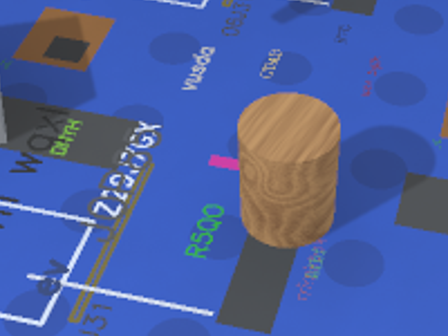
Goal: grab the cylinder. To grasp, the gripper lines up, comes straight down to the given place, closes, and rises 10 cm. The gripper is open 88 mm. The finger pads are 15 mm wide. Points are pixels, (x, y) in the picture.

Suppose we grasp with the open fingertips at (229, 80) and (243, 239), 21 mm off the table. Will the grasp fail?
Yes.
